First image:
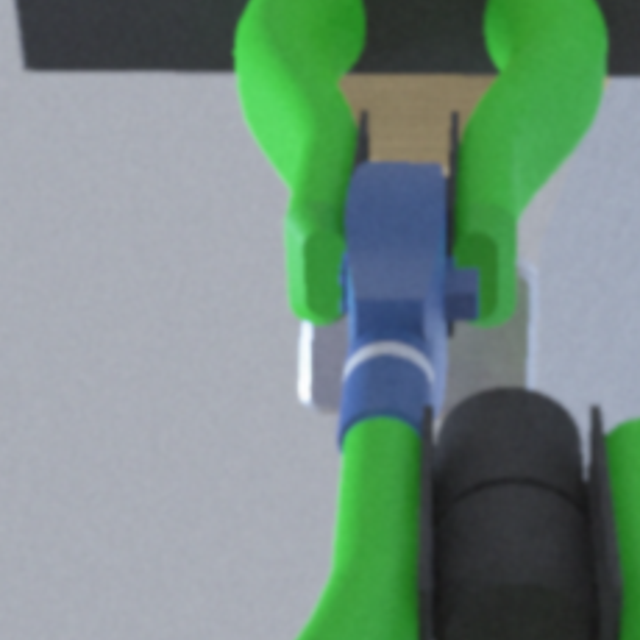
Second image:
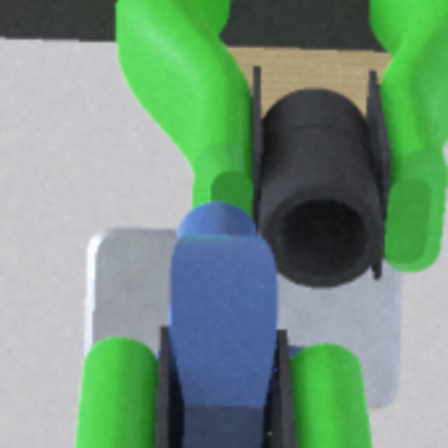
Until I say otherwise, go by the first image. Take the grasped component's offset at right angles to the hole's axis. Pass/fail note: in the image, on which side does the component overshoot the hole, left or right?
Left
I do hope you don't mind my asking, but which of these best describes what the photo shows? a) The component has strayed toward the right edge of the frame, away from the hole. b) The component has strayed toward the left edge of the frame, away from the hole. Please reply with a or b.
b
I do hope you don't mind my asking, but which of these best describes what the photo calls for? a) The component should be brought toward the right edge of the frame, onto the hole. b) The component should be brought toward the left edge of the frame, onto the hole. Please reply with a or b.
a
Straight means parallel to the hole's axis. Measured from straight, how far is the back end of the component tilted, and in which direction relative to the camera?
2°, toward the camera
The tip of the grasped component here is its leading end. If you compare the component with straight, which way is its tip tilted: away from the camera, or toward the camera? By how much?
Away from the camera, 2 degrees
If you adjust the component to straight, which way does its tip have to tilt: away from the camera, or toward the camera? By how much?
Toward the camera, 2 degrees
